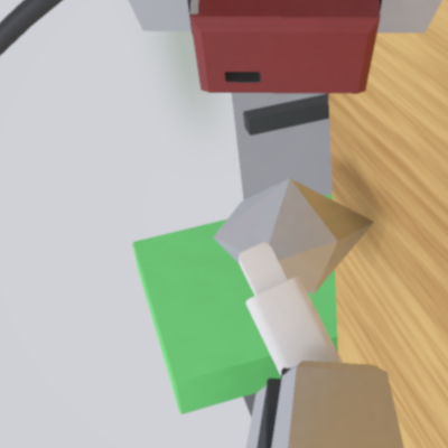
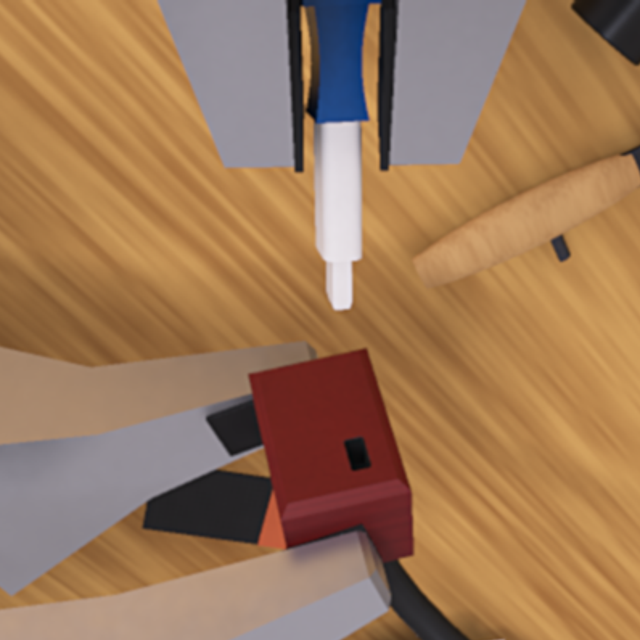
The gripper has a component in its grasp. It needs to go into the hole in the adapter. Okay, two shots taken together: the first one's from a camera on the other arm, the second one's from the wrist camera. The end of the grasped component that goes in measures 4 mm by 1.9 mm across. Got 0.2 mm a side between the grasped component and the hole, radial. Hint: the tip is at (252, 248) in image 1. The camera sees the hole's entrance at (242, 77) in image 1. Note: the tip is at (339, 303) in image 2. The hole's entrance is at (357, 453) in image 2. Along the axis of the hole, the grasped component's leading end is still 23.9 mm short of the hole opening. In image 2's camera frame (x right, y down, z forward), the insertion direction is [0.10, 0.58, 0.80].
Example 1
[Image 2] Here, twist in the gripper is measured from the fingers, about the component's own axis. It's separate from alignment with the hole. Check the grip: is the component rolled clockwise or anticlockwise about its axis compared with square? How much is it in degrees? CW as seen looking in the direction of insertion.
anticlockwise, 10 degrees
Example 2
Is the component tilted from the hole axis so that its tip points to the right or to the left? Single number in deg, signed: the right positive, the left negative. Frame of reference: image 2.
-5
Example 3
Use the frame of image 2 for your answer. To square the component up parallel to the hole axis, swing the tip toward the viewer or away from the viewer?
away
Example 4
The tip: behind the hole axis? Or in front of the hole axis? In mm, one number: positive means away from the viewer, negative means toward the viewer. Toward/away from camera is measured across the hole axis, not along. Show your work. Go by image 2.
Image 2: tip at (339, 303), hole at (357, 453)
Image 1: tip at (252, 248), hole at (242, 77)
Let g be the gap along the axis, d the offset away from image 2's camera, and s the offset to the right in image 2
s ≈ -0.2 mm
In image 2 it looks 15.0 mm out along the axis: 0.57 g + 0.82 d = 15.0
In image 1 it looks 19.6 mm out along the axis: 0.82 g + 0.05 d + 0.56 s = 19.6
Solving: g = 23.9 mm, d = 1.7 mm
So: 1.7
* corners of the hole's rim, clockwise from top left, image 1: (225, 71), (260, 72), (260, 82), (225, 82)
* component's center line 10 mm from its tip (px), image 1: (290, 326)
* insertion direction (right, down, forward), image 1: [0.01, -0.91, 0.42]
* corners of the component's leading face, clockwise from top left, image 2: (328, 299), (343, 297), (349, 308), (334, 309)
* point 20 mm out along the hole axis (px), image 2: (345, 341)
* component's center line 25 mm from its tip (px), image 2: (335, 39)
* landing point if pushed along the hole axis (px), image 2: (354, 442)
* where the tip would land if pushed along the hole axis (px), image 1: (255, 77)
